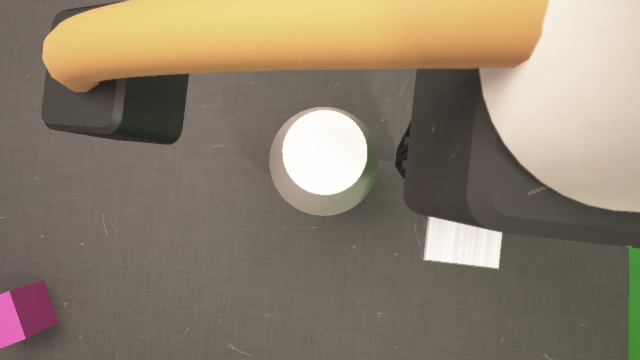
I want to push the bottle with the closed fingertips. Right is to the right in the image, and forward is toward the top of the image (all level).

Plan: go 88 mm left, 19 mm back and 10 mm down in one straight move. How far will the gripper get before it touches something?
About 18 mm
